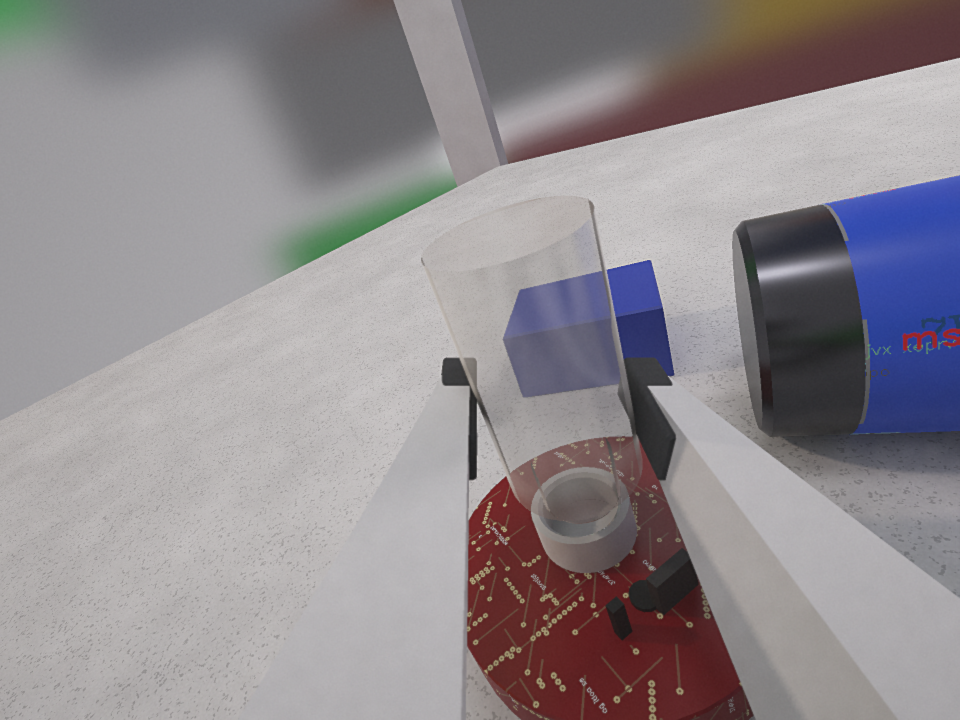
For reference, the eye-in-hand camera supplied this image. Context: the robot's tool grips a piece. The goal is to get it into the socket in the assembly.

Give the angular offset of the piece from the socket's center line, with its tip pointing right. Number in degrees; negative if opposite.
-0.9

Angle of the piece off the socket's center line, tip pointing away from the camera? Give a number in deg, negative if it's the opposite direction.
+3.2

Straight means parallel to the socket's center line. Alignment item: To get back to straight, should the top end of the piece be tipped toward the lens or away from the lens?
The top end should be tipped 3.2° away from the lens.

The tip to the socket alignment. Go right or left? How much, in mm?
left, 1 mm

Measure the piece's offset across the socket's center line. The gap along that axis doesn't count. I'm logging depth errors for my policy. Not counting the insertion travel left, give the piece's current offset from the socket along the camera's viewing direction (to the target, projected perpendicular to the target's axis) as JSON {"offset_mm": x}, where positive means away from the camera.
{"offset_mm": -3}

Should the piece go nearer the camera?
No

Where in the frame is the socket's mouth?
(578, 502)

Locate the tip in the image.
(581, 492)

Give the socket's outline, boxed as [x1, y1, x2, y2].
[541, 474, 617, 533]

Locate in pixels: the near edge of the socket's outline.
(587, 532)

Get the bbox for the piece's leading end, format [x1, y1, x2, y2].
[545, 465, 618, 523]

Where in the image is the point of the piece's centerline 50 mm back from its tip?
(523, 294)

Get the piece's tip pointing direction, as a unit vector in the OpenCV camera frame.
[0.31, 0.82, 0.49]

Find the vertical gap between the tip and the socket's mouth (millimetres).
5 mm

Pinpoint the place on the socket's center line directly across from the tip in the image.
(573, 485)

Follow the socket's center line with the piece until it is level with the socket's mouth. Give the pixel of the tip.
(586, 509)
